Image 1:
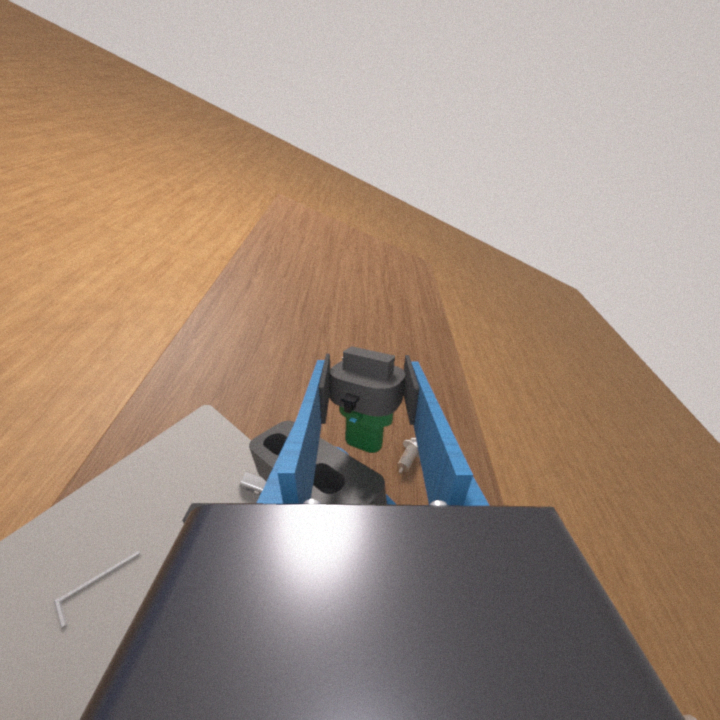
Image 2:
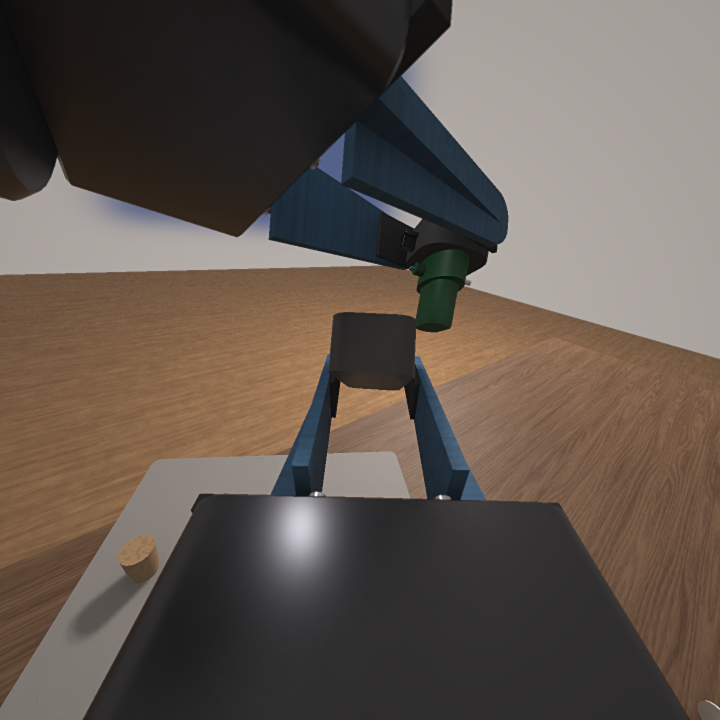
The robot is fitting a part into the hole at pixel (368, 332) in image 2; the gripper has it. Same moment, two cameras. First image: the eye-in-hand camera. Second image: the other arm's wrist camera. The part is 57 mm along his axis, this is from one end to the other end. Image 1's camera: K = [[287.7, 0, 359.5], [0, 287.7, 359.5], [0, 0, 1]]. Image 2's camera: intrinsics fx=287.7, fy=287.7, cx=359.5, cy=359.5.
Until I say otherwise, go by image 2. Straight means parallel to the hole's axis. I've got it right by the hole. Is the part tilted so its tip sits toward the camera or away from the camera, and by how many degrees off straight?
Tip away from the camera, 4°
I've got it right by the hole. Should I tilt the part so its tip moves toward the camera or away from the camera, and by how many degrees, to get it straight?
Tip toward the camera, 4°
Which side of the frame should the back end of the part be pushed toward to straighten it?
Left
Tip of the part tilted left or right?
Left
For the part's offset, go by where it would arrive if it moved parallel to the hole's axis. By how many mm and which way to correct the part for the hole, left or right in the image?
29.5 mm left
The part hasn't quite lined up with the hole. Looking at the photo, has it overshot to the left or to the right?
It has overshot to the right.
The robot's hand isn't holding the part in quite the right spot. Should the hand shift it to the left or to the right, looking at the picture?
It should shift it to the left.
